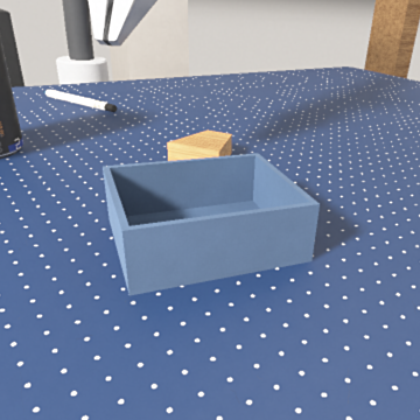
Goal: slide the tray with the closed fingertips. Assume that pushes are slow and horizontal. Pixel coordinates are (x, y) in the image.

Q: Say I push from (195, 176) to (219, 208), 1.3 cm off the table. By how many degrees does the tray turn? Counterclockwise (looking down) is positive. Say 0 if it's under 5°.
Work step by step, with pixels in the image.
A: In the image, it goes mostly down.
The center of mass is at (204, 220).
The push's line passes right of the center of mass.
Pushing down, right of the center of mass, turns it clockwise.
Answer: -15
